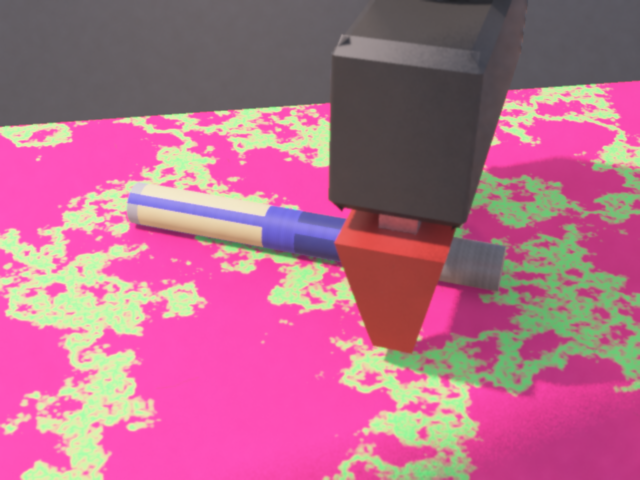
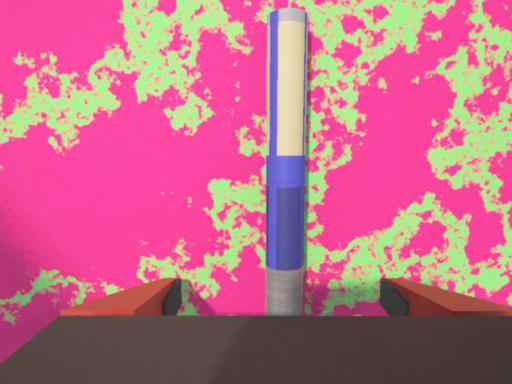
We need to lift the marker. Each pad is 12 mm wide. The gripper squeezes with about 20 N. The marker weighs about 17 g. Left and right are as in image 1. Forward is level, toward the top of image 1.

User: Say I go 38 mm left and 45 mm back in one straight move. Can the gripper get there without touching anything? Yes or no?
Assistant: No
